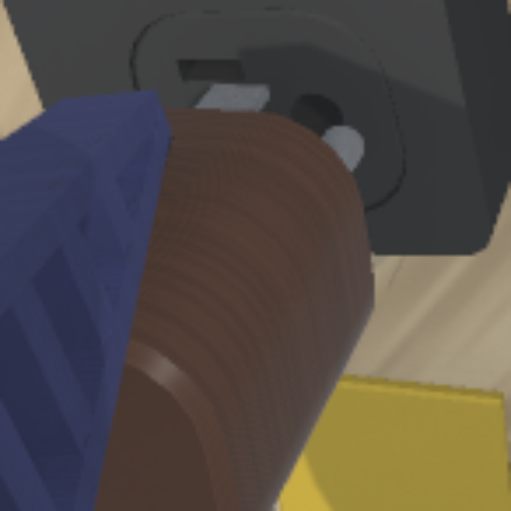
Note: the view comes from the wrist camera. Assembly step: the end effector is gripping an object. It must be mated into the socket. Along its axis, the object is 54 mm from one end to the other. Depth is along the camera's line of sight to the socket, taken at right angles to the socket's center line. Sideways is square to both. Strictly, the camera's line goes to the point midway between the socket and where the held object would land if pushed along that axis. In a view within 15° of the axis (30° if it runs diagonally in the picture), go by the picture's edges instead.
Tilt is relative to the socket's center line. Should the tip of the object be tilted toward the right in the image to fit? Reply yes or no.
no

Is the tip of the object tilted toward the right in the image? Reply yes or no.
yes

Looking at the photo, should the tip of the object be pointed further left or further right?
It should be pointed further left.

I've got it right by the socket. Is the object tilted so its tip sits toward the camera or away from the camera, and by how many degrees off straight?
Tip away from the camera, 5.2°

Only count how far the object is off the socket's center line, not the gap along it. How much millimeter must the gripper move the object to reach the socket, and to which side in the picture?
4.0 mm to the left
